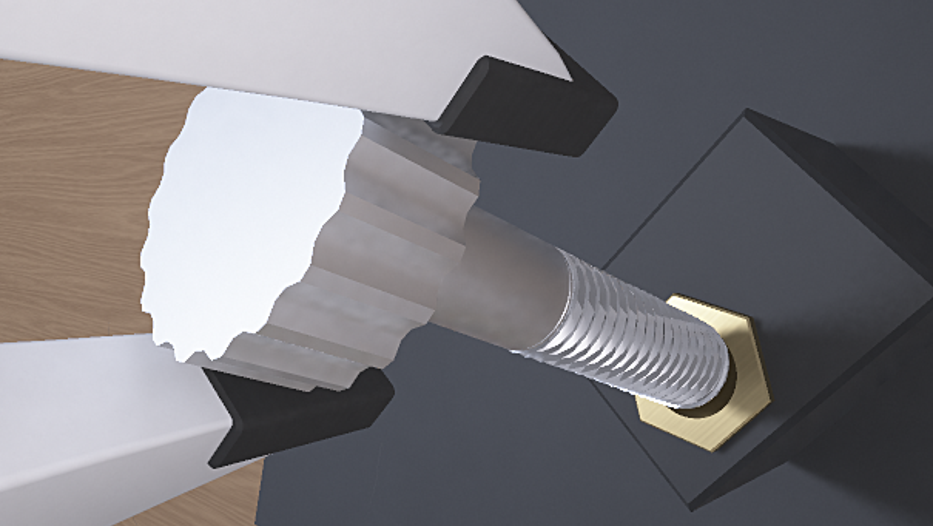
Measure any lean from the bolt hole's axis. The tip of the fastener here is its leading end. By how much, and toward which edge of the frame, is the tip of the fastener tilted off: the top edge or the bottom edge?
17° toward the bottom edge
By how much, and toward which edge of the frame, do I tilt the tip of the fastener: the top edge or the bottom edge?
17° toward the top edge
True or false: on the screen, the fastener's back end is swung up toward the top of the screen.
True
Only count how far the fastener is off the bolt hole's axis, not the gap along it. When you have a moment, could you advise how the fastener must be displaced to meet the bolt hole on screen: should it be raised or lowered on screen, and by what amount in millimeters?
Lowered, 1 mm
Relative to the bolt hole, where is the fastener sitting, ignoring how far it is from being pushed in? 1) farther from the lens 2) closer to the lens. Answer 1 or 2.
2
